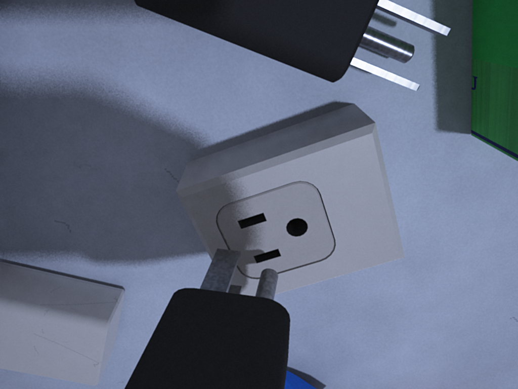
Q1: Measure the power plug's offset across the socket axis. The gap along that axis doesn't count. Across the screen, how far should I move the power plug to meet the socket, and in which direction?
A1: 8 mm to the right
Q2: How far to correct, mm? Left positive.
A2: -8 mm
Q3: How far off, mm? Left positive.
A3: 8 mm
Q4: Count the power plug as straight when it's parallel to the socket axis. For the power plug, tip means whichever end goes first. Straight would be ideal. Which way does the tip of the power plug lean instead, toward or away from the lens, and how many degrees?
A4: Toward the lens, 4°
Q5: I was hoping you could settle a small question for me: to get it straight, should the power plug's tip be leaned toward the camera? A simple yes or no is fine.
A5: No
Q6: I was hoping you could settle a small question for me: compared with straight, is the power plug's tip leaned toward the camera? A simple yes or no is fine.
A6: Yes
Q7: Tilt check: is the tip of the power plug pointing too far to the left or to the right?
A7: right
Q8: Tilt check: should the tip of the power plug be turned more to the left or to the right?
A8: left
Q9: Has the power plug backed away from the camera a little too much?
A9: Yes
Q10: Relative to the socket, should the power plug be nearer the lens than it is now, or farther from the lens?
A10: Nearer
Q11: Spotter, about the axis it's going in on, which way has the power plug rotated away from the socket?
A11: Clockwise
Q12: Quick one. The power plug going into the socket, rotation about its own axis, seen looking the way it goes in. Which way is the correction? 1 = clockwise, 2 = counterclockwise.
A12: 2
